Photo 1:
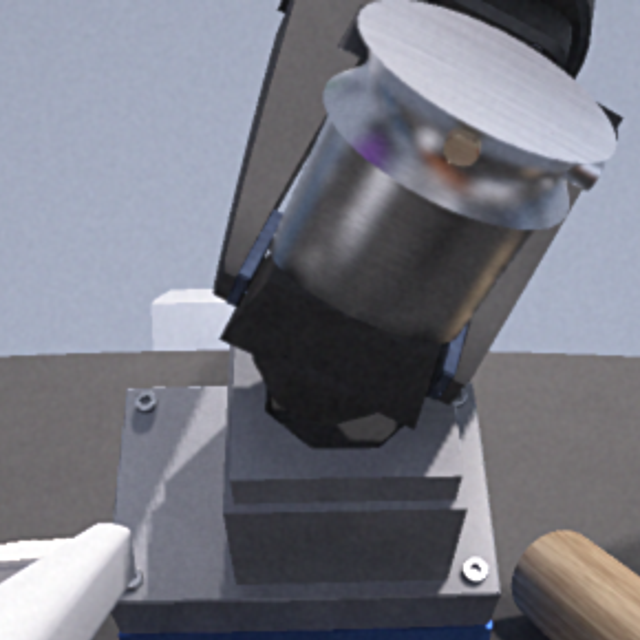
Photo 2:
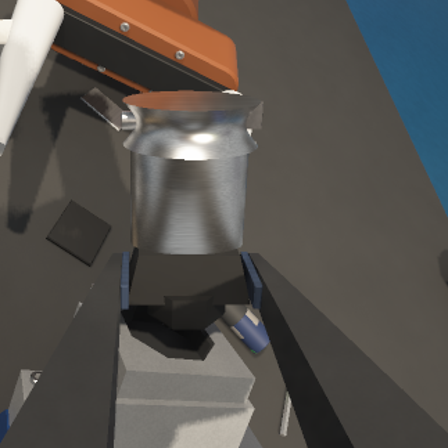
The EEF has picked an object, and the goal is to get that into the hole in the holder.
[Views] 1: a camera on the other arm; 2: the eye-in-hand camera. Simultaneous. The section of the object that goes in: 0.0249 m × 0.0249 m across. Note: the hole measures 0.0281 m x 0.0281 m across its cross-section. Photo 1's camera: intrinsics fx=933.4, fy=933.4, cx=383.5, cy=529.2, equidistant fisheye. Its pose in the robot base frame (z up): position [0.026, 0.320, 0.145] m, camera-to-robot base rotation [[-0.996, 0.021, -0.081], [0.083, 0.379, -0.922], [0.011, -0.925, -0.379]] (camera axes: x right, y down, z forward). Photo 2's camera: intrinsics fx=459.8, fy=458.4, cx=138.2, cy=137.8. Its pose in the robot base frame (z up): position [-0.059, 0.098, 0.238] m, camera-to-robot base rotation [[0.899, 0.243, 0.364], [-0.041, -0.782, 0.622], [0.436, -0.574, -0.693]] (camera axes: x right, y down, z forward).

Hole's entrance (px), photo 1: (342, 384)
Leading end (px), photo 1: (318, 370)
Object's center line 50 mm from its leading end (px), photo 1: (432, 174)
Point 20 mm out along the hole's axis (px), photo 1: (345, 316)
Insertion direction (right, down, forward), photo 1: [-0.06, 0.48, 0.88]
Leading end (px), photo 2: (184, 305)
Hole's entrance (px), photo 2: (167, 327)
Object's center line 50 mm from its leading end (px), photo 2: (189, 163)
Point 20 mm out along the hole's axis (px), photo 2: (187, 273)
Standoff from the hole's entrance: 7 mm
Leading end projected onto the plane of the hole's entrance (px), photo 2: (177, 324)
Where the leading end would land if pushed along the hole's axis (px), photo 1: (318, 394)
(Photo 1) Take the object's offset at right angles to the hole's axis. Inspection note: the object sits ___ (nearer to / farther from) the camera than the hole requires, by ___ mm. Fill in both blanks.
Nearer to, 2 mm
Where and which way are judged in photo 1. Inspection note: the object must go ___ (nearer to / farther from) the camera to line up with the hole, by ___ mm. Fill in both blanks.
Farther from, 2 mm
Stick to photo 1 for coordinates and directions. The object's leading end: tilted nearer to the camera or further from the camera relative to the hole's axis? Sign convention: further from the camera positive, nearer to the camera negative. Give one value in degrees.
-1
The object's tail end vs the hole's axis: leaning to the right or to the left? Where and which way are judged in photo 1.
Right
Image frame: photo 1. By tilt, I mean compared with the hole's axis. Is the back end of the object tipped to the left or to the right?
right
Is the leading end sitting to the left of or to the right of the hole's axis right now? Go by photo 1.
Left
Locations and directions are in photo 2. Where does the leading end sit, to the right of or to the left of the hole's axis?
Right
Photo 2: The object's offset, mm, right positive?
3 mm
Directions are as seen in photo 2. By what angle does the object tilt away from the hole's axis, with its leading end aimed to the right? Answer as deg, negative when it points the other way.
16
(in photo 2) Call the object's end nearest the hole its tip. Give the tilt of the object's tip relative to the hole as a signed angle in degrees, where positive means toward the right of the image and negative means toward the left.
+16°
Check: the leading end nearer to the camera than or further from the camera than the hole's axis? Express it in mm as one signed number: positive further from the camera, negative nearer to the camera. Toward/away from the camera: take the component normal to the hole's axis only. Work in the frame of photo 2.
4
